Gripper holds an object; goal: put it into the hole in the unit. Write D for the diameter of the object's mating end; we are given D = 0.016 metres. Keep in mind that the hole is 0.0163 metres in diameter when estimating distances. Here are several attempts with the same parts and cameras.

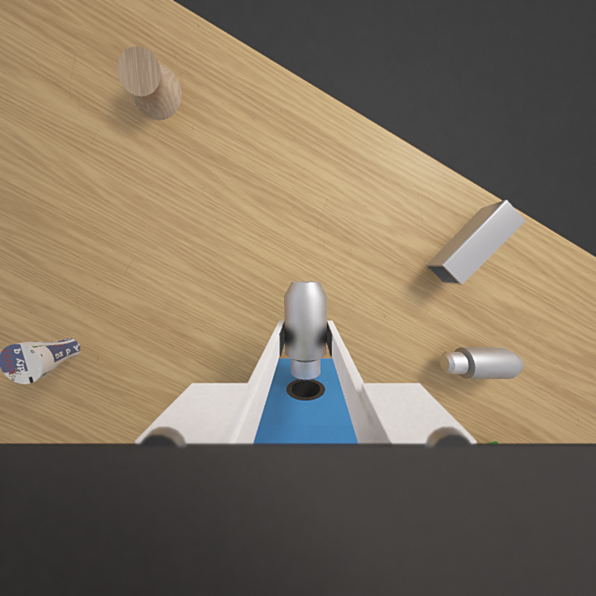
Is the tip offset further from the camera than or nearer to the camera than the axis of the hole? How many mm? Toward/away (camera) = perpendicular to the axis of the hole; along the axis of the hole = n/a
0.0 mm
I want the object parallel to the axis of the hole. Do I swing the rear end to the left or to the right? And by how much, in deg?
0.0 degrees
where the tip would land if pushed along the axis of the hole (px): (305, 388)

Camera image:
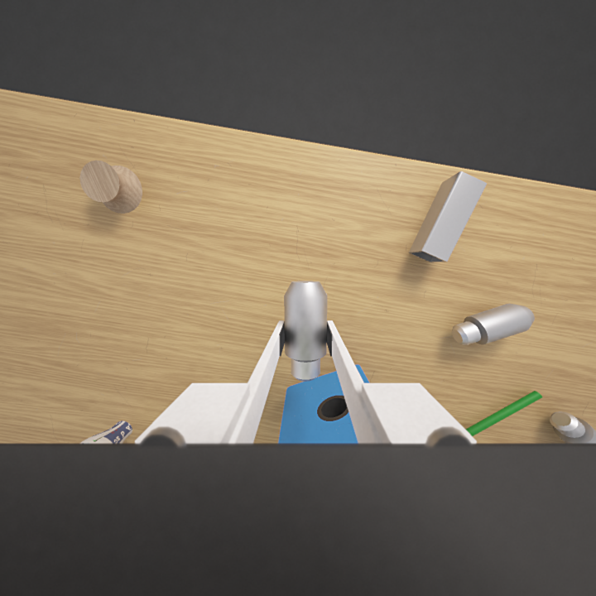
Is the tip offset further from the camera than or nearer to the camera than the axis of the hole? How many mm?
5.6 mm nearer
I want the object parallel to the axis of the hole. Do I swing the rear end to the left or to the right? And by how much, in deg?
19.1 degrees left
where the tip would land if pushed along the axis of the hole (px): (322, 419)

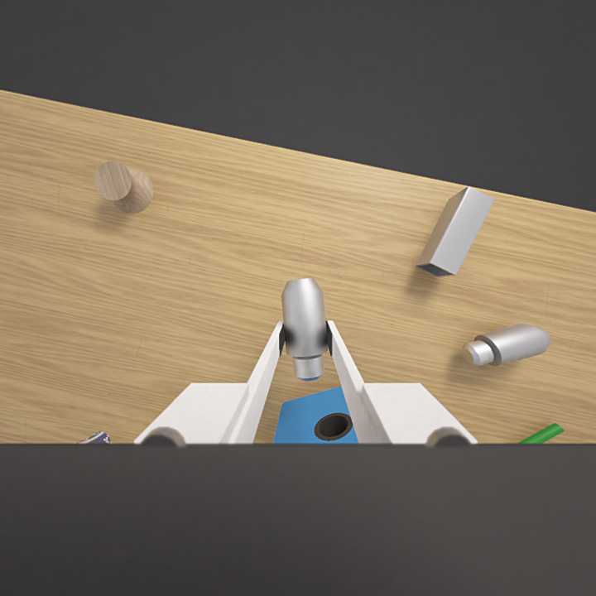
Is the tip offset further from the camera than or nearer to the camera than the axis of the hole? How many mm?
0.7 mm further
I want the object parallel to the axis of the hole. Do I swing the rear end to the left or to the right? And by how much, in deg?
11.5 degrees left
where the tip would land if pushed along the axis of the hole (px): (324, 427)

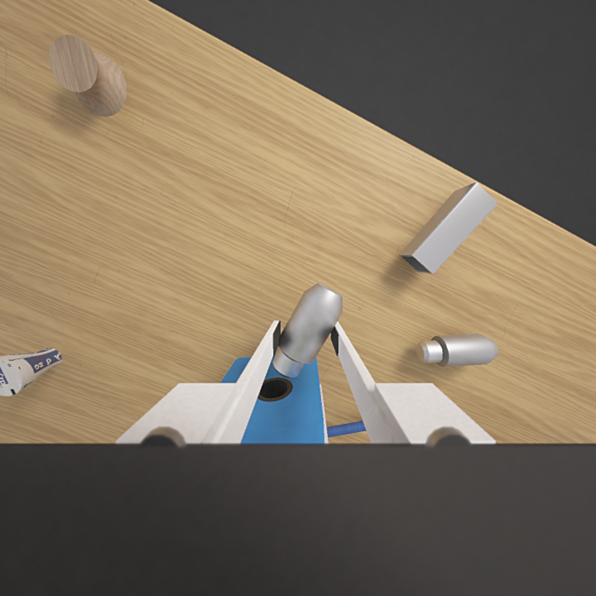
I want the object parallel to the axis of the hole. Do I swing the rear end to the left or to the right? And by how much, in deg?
31.3 degrees left
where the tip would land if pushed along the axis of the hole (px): (285, 387)

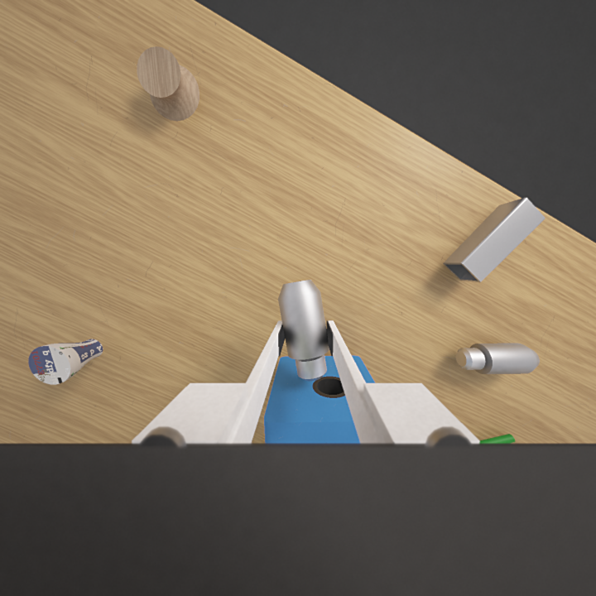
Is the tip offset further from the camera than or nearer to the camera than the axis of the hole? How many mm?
5.1 mm nearer
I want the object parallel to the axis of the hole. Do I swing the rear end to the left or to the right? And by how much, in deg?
9.1 degrees right
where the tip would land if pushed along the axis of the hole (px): (313, 391)

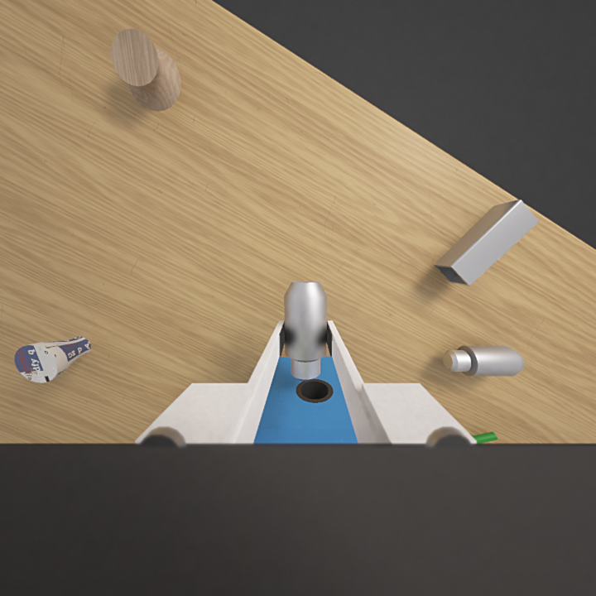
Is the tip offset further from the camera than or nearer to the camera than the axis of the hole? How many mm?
3.2 mm nearer
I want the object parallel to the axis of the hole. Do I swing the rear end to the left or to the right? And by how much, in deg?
0.1 degrees right
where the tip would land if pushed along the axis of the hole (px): (305, 393)

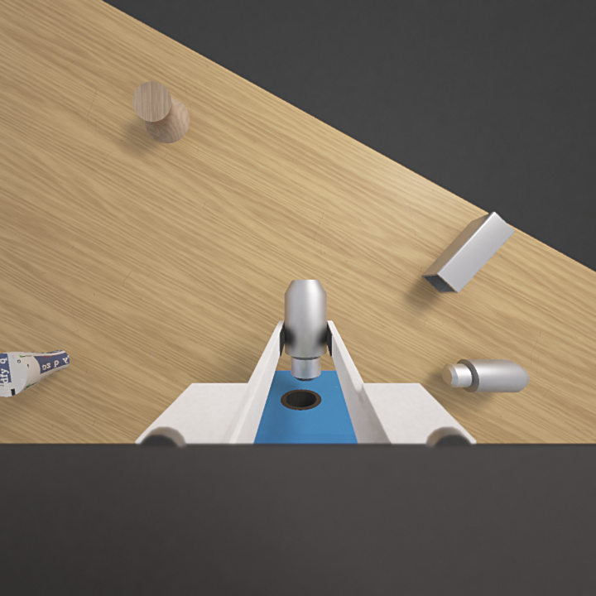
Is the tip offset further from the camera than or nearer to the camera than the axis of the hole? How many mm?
2.8 mm further
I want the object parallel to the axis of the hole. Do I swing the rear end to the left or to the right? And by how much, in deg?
0.0 degrees
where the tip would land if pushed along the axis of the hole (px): (305, 396)
